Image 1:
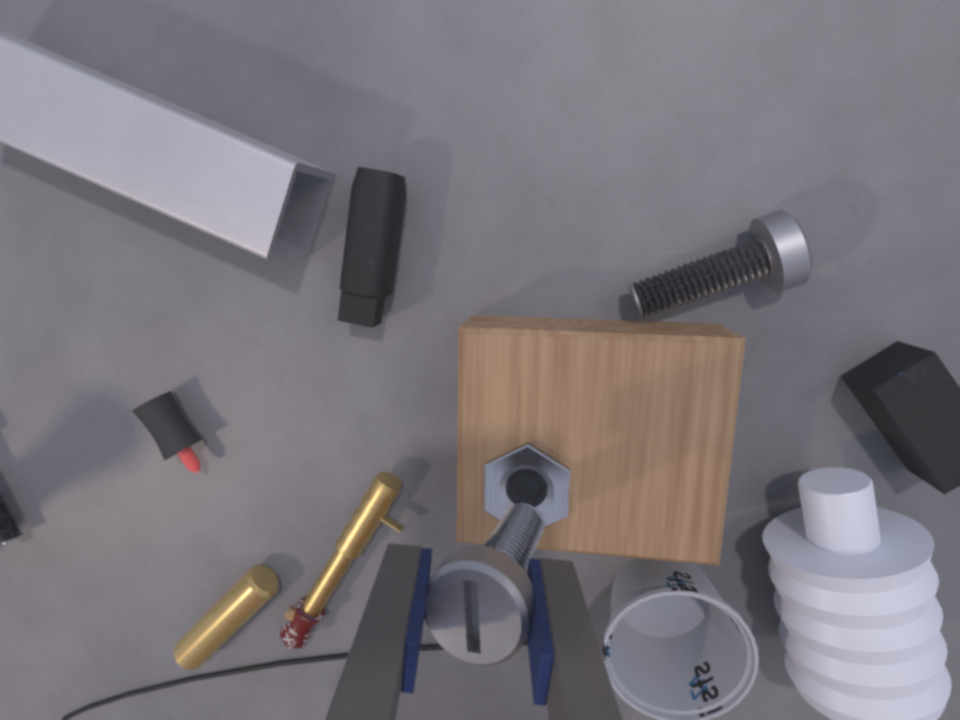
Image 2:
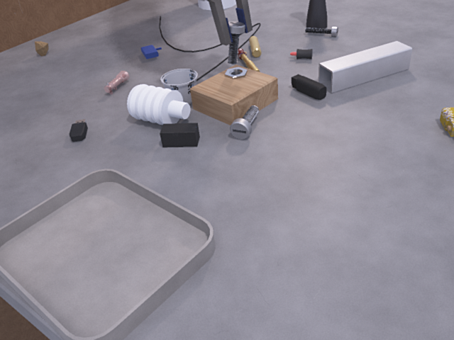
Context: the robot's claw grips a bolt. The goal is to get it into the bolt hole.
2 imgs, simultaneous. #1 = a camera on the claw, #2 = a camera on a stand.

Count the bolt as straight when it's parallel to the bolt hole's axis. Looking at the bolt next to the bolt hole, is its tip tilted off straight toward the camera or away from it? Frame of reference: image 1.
Its tip is tilted off away from the camera.
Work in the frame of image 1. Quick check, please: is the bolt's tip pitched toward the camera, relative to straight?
No
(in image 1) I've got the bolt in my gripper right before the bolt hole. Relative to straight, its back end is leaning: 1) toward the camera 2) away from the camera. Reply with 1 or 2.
1
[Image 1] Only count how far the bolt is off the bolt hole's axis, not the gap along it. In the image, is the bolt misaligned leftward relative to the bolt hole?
No
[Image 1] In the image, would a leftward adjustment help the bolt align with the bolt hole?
Yes
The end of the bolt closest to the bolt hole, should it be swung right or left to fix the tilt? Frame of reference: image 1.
It should be swung left.
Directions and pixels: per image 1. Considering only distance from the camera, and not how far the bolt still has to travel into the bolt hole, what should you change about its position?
Move it closer to the camera
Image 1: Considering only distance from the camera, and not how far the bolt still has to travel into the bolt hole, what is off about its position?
It is too far from the camera
